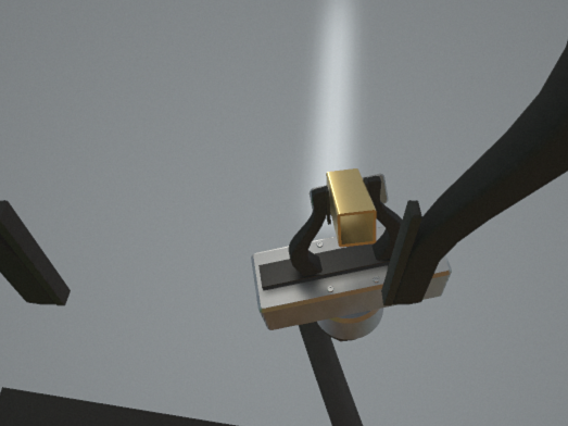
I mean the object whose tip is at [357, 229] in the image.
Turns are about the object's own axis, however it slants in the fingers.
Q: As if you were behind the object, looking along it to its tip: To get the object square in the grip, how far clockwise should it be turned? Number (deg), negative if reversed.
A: 4

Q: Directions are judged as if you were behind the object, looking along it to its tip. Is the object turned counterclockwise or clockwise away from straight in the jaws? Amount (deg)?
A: counterclockwise, 4°
